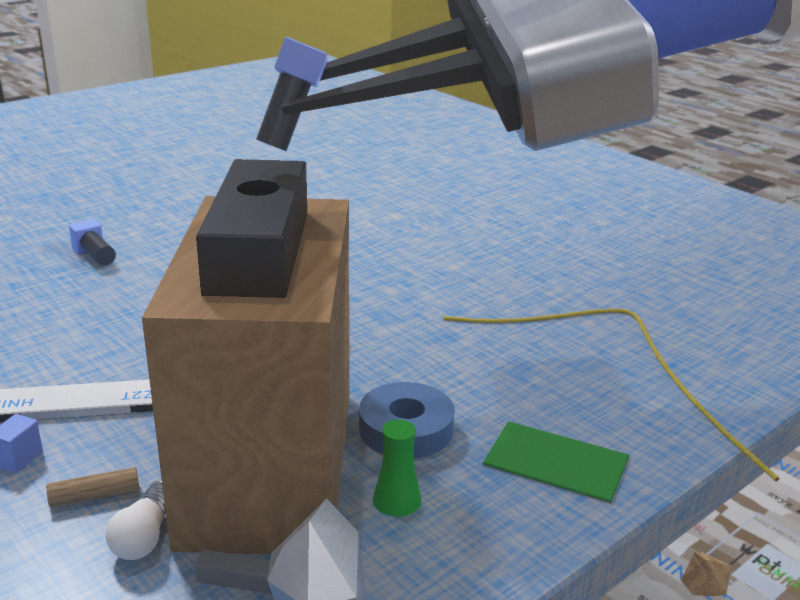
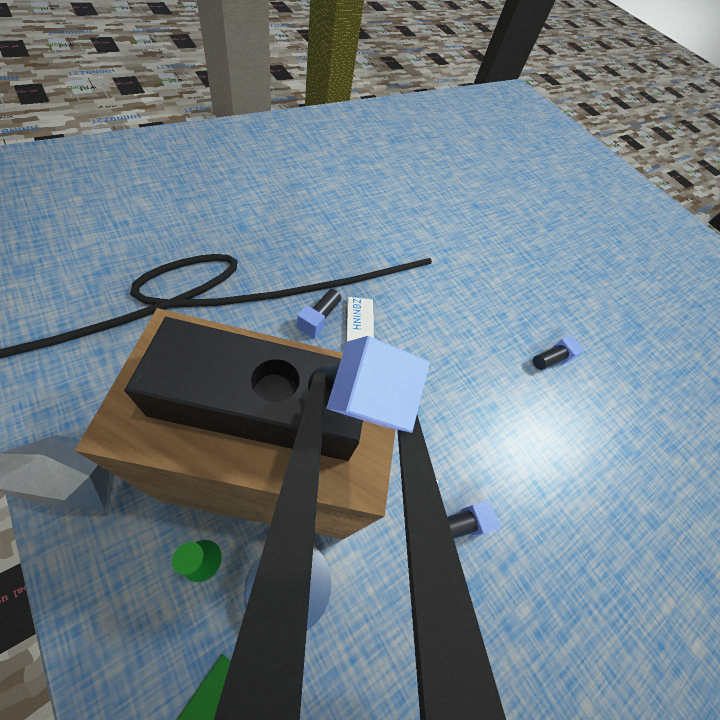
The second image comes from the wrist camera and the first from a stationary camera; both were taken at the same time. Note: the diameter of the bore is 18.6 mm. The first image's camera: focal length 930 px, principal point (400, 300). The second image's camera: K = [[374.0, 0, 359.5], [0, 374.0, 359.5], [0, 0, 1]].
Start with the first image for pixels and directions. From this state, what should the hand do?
Swing the held rod's top 23° left and 18° closer to the camera, pivoting on its tip. Shift the held rod 6.6 mm left and 19.4 mm closer to the camera. Then slide it straight in.
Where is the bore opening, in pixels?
(258, 187)
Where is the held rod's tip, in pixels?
(271, 145)
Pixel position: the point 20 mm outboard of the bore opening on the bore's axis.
(255, 143)
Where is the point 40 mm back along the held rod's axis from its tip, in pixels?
(302, 60)
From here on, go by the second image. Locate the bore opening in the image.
(275, 379)
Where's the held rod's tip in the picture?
(327, 385)
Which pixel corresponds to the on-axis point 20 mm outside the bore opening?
(274, 354)
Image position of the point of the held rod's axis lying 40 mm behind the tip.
(379, 385)
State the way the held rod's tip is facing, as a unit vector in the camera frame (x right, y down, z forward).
[-0.43, 0.07, 0.90]
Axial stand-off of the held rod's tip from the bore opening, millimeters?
12.6 mm
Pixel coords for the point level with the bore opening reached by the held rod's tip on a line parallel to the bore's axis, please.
(324, 399)
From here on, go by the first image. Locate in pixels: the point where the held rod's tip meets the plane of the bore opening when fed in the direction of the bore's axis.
(272, 171)
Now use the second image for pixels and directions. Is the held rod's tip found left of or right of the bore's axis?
Right
